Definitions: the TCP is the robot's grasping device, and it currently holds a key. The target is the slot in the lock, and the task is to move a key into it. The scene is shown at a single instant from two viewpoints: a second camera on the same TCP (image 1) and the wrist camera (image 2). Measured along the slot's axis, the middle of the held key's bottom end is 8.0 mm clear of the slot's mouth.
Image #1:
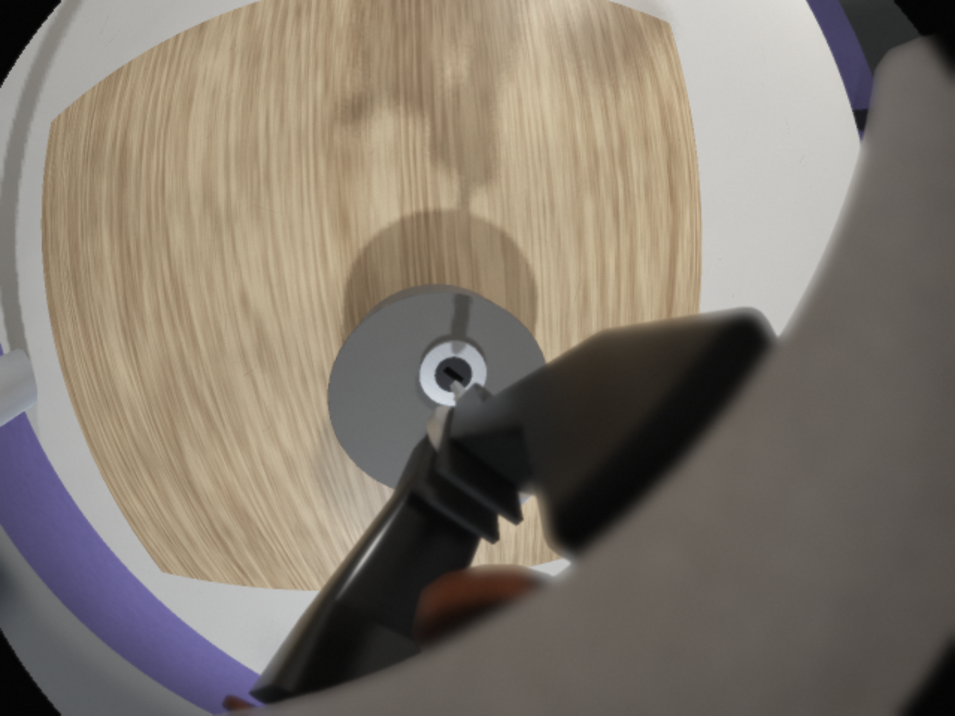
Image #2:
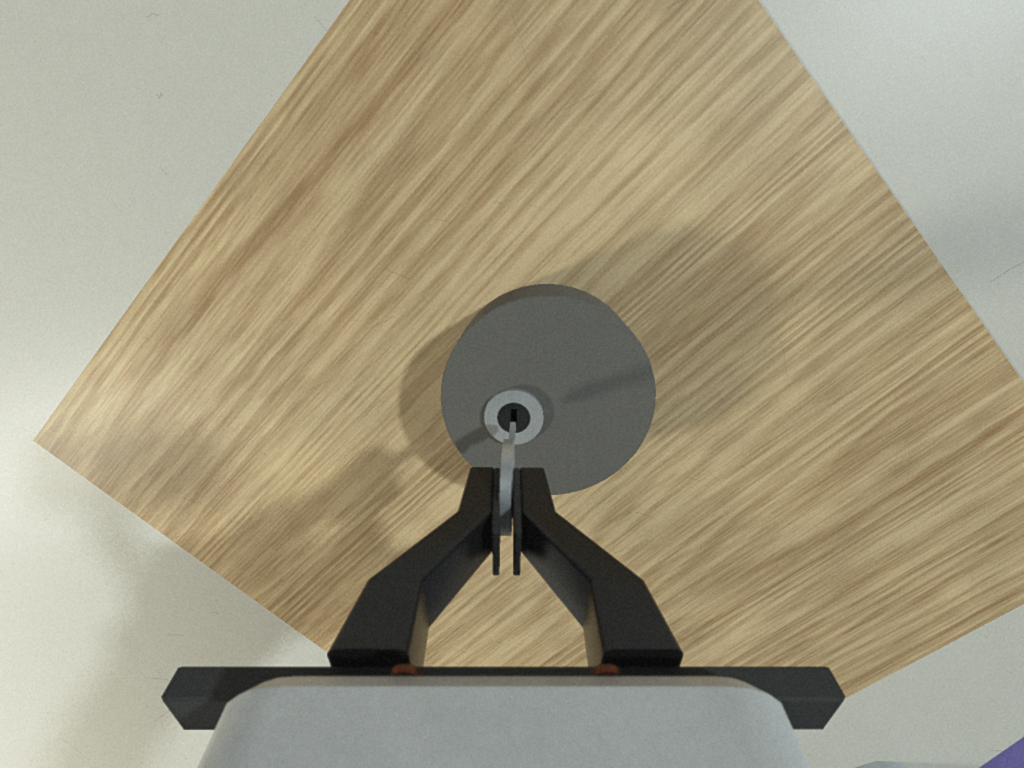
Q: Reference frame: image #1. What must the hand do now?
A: It's lined up and straight, so guide it straight in.

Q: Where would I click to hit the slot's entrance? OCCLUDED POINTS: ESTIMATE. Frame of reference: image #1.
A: (453, 374)

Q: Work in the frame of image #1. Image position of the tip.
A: (456, 384)

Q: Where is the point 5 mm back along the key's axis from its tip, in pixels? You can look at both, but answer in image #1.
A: (458, 390)

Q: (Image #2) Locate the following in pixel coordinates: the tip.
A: (513, 426)

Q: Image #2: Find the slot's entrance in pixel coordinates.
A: (513, 418)

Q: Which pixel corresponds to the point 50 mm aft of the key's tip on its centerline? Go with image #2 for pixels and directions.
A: (505, 506)

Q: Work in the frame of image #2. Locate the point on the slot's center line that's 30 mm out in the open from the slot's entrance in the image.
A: (510, 455)

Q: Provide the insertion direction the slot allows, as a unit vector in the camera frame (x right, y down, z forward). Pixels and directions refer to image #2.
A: [0.04, -0.33, 0.94]

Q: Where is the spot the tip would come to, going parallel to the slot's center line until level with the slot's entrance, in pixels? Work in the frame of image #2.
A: (514, 418)

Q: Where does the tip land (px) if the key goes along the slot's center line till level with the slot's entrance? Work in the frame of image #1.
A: (453, 375)
